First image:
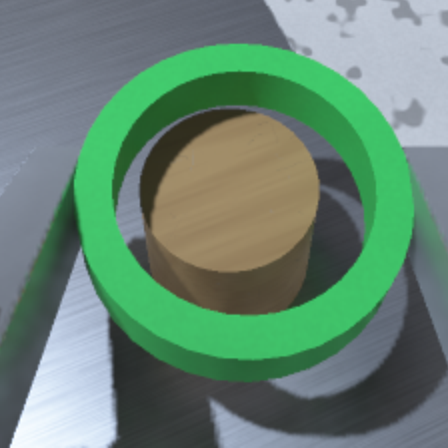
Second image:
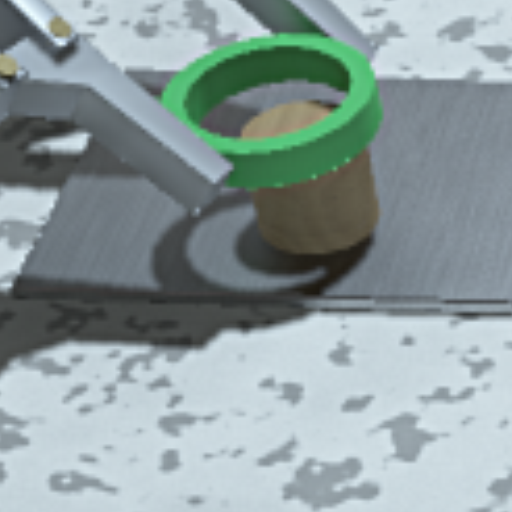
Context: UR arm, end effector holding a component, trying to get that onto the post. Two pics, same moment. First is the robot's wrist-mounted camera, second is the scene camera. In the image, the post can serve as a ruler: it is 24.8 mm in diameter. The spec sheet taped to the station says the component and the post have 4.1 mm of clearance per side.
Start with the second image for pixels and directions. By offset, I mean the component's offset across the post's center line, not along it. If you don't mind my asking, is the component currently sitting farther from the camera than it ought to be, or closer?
farther
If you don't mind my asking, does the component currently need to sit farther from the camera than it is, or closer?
closer
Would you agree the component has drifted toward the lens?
No
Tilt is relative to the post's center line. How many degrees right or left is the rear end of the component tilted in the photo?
2.9° left.
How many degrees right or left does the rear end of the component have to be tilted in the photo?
2.9° right.
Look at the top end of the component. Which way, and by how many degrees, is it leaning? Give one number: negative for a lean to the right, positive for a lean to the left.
+2.9°
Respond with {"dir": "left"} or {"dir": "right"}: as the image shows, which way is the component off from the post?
{"dir": "left"}
